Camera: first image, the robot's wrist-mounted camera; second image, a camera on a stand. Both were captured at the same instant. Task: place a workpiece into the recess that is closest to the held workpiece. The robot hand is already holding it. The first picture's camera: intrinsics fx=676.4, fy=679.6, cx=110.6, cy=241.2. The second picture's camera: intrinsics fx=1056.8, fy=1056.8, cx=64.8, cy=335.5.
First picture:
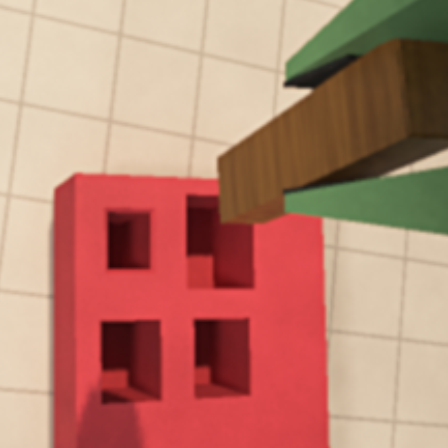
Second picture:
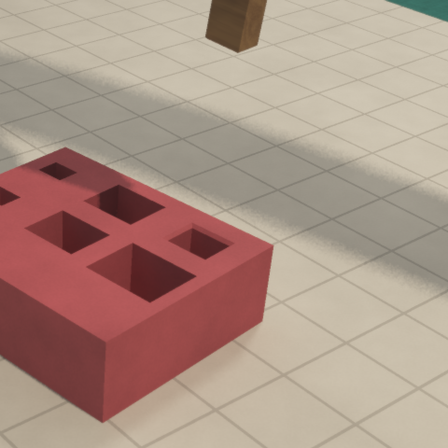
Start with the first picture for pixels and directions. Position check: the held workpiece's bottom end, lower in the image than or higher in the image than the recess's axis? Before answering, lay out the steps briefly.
Leading end at [239, 191], recess at [130, 240]
Gap along the axis ≈ 82.4 mm
Pushed straight in, it lands at [128, 225]
Its miss has a component of 14.8 px up in the image
Scale that way ≈ 2.93 px/mm
Offset = 14.8 / 2.93 = 5.1 mm
Answer: higher
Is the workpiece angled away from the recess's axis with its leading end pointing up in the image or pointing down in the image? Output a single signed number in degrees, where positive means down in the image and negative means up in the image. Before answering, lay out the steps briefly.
Leading end at [239, 191]
50 mm back along its center line: [383, 114]
If it were straight, that would be at [388, 145]
The difference has a component of 31.3 px up in the image
At about 6.47 px/mm, that's 31.3 / 6.47 = 4.8 mm
Its tail end leans asin(4.8 / 50) = 6° that way, so its leading end points down in the image
Answer: 6
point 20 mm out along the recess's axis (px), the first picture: [150, 235]
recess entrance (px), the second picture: [198, 240]
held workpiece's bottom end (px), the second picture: [230, 42]
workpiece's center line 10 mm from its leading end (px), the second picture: [236, 15]
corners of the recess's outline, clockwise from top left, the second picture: [167, 238], [192, 224], [230, 243], [204, 257]
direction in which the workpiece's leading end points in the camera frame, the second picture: [-0.09, 0.77, 0.63]
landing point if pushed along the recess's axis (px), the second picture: [209, 245]
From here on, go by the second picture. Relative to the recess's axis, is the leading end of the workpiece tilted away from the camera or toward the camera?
away
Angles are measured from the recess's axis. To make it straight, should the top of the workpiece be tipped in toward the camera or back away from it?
It should be tipped 3 degrees back away from the camera.
